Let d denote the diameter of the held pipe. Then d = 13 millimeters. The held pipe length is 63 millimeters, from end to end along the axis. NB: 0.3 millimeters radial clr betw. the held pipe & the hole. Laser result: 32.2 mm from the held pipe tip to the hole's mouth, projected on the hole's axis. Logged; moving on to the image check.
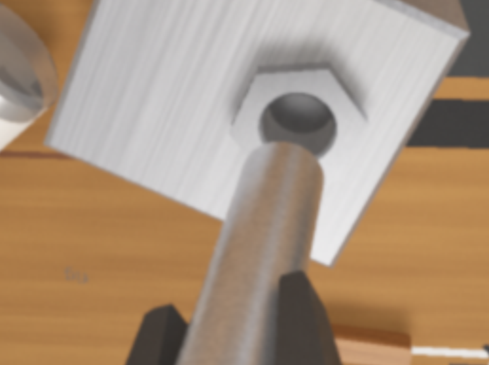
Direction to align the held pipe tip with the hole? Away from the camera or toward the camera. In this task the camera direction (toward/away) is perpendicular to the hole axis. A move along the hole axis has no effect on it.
Away
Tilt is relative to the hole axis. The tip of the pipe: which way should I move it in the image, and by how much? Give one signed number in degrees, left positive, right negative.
3°
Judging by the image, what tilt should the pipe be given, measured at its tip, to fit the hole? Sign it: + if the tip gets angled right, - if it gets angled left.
-3°
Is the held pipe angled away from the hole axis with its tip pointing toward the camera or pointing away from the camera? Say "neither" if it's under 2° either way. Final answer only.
Toward
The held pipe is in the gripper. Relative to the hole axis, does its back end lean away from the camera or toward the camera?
Away
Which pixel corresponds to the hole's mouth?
(297, 129)
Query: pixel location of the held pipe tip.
(283, 177)
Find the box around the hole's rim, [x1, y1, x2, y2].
[261, 96, 333, 161]
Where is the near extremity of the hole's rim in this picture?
(303, 96)
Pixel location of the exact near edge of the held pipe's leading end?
(288, 142)
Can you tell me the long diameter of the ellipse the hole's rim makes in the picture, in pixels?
72
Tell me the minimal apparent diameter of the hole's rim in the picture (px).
65
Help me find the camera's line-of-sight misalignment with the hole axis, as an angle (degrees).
24
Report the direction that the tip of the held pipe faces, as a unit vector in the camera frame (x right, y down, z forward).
[0.17, -0.55, 0.82]
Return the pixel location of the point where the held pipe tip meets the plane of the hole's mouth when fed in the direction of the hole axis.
(296, 98)
